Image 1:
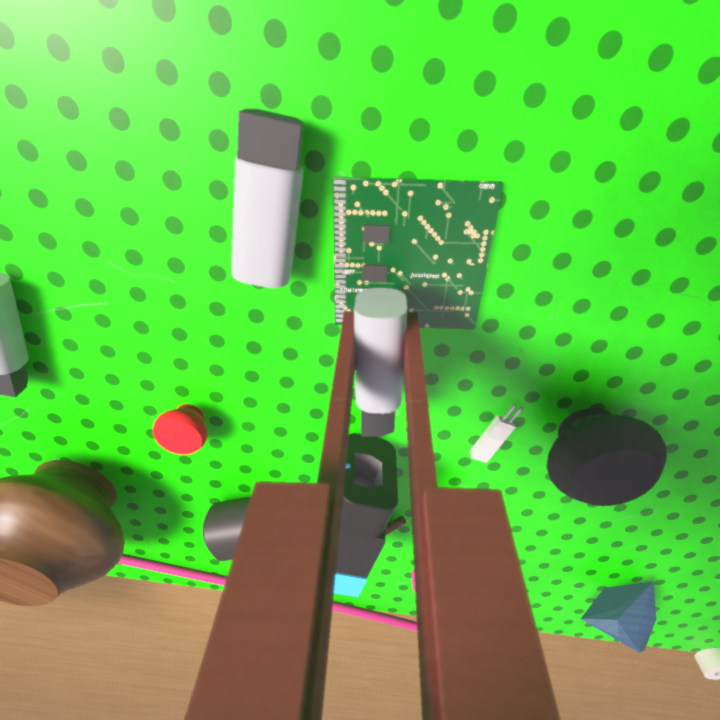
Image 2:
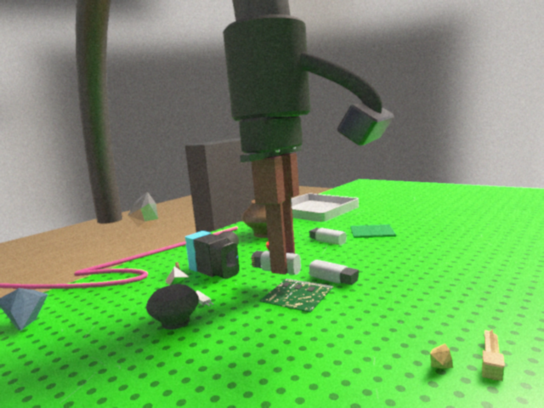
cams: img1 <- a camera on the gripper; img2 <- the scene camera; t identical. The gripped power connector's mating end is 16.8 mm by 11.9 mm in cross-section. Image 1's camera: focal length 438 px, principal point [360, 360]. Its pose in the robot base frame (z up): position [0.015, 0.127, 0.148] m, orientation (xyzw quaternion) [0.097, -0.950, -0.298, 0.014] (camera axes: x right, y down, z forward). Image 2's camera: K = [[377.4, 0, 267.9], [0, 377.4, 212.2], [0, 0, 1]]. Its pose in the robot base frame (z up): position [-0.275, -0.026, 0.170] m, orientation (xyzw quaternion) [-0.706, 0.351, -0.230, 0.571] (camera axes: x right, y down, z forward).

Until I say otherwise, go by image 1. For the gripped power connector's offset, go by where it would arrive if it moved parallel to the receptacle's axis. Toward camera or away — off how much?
6.1 mm toward the camera.
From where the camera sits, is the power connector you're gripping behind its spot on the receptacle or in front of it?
In front
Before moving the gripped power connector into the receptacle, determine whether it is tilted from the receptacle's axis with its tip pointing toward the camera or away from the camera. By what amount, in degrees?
Away, 6 degrees
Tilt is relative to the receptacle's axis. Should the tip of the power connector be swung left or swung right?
It should be swung left.
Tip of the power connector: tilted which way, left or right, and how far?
15° to the right
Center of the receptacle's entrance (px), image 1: [368, 470]
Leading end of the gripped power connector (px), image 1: [378, 420]
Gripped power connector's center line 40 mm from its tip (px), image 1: [380, 329]
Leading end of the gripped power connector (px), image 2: [254, 259]
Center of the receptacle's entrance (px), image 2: [230, 259]
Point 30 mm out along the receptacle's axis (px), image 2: [249, 265]
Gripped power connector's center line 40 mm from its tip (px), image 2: [288, 263]
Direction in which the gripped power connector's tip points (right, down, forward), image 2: [-0.87, -0.03, 0.49]
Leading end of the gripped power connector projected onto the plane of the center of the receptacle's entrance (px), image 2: [234, 253]
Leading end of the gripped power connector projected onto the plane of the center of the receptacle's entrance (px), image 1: [355, 477]
